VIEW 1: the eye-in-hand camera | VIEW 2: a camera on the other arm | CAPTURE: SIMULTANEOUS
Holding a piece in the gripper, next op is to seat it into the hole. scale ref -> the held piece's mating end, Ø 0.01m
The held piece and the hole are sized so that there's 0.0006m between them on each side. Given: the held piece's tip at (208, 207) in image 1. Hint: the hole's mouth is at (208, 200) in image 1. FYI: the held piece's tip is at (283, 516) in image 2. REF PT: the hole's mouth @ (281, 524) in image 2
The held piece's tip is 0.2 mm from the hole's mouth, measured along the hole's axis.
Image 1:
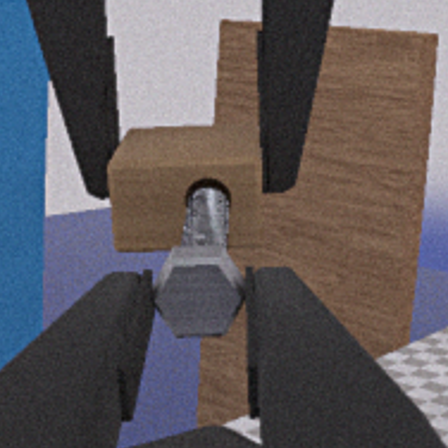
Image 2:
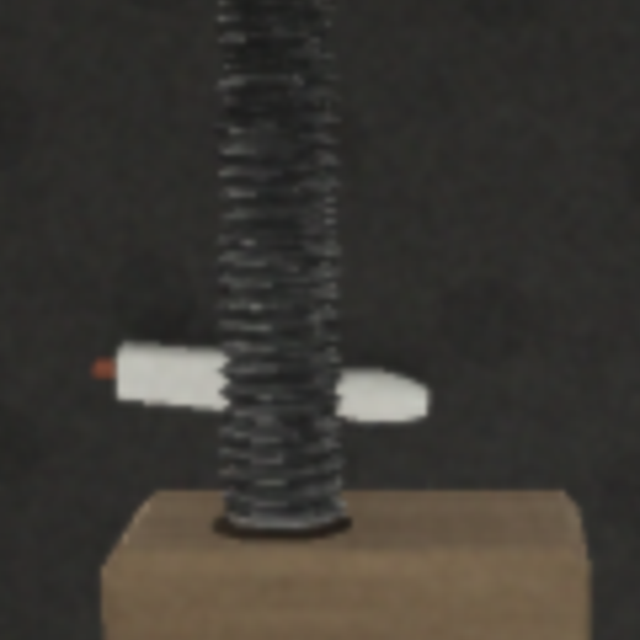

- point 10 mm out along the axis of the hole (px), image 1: (206, 212)
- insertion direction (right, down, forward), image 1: [-0.01, -0.27, 0.96]
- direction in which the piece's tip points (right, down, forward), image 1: [-0.01, -0.27, 0.96]
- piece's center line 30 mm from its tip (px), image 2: (276, 138)
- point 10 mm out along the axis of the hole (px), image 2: (278, 399)
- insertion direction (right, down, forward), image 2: [0.00, 0.97, 0.25]
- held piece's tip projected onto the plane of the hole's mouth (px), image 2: (283, 518)
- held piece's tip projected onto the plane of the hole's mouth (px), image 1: (208, 207)
